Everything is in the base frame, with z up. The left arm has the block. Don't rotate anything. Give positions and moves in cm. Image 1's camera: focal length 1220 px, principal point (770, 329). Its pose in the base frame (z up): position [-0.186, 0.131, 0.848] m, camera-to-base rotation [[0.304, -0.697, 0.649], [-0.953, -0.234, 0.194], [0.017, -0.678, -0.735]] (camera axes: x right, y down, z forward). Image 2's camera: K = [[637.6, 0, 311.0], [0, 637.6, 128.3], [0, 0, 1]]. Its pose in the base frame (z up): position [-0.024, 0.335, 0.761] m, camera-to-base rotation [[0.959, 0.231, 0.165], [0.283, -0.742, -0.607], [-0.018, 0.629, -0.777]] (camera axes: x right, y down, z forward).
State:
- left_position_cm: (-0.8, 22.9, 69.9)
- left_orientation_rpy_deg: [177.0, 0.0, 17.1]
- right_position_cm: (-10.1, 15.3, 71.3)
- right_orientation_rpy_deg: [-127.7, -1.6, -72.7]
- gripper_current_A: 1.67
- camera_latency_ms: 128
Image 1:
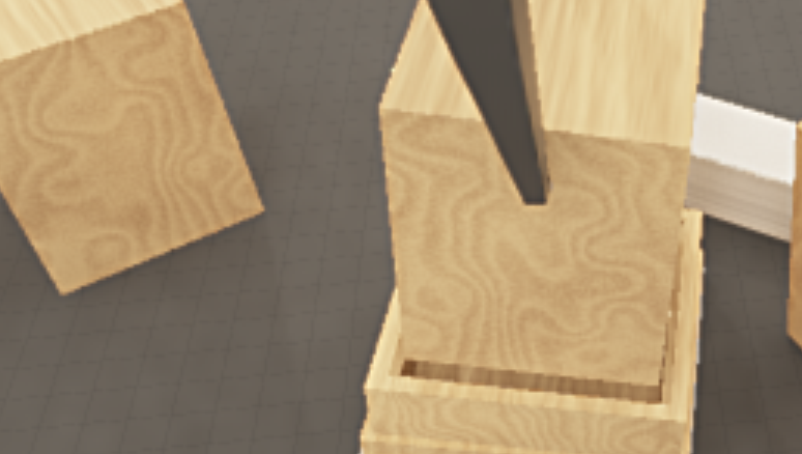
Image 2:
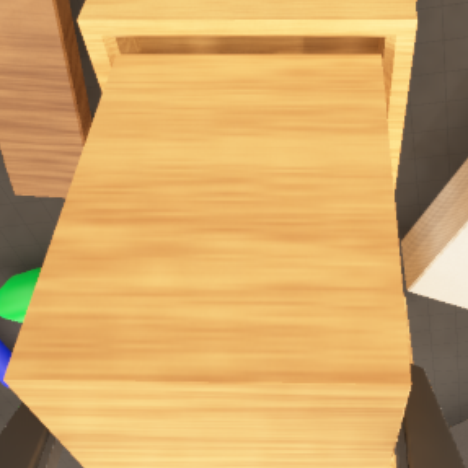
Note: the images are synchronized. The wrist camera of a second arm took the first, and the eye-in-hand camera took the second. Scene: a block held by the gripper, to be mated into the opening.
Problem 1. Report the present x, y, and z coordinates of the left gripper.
(-0.8, 22.9, 69.9)

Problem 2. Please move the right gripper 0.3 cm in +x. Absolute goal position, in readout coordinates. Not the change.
(-9.8, 15.3, 71.3)
